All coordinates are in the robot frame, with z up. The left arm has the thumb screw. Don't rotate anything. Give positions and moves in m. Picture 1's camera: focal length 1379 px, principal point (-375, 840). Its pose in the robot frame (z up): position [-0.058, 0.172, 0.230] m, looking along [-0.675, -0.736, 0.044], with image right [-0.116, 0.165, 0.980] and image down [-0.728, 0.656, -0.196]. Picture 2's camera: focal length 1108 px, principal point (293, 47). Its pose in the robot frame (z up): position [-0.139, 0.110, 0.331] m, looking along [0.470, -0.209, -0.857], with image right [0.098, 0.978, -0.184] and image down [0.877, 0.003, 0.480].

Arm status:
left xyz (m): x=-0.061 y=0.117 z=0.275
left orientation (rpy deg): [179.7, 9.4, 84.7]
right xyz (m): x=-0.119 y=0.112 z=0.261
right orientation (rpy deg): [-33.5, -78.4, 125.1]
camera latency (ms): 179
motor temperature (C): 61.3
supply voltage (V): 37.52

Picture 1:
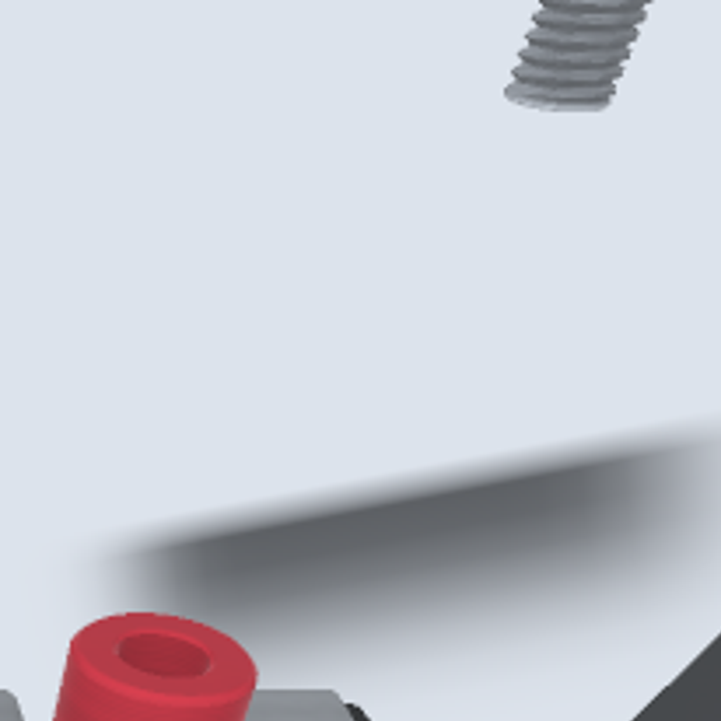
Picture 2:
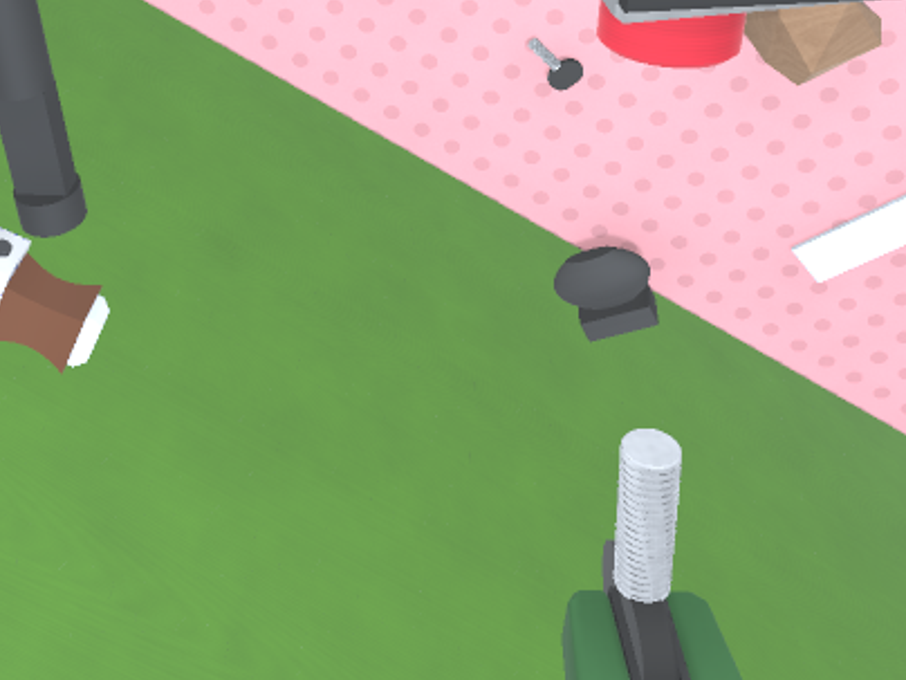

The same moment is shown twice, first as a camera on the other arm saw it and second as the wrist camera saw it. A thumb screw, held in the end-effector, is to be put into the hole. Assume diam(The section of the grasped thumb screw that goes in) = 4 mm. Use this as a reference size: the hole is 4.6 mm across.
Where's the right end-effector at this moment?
x=-0.119 y=0.112 z=0.261

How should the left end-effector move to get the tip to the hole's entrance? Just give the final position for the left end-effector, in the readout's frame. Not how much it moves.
x=-0.084 y=0.118 z=0.262

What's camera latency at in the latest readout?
179 ms
